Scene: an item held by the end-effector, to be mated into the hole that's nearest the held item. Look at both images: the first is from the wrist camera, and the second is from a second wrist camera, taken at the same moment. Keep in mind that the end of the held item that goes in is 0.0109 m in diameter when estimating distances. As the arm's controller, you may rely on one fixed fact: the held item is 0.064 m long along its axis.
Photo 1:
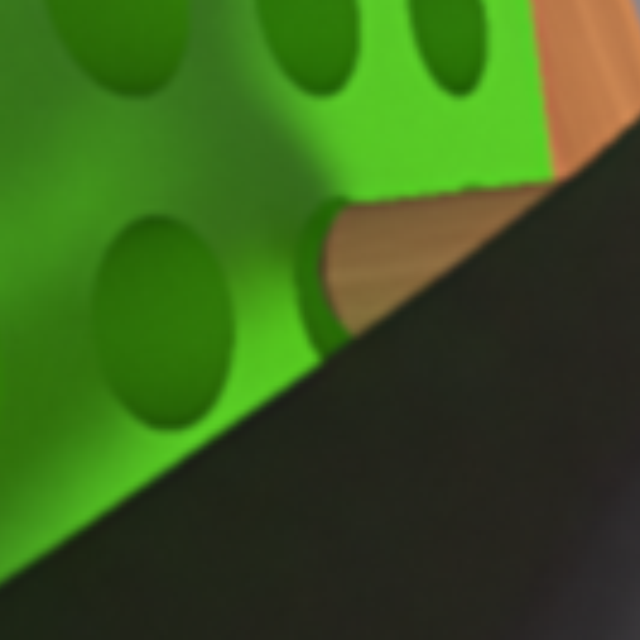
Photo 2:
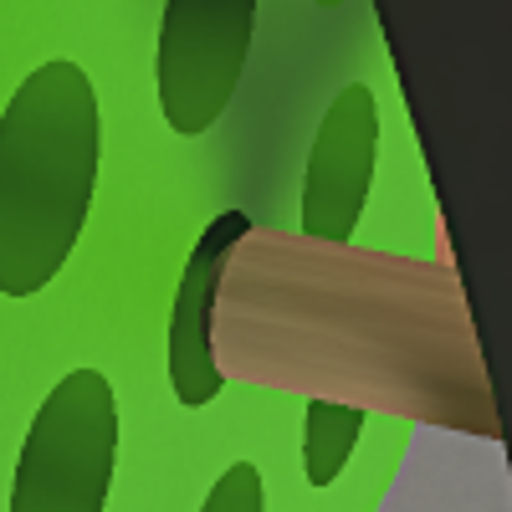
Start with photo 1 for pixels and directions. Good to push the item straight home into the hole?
Yes. It's lined up and straight, so guide it straight in.
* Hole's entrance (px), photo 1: [348, 288]
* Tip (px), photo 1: [347, 275]
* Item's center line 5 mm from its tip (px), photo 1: [411, 267]
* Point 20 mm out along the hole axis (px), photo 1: [607, 262]
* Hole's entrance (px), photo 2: [214, 308]
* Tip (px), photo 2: [223, 298]
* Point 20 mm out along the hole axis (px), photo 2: [482, 371]
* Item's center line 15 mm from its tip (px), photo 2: [423, 341]
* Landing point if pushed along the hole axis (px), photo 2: [221, 297]
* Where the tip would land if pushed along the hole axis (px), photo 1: [344, 275]
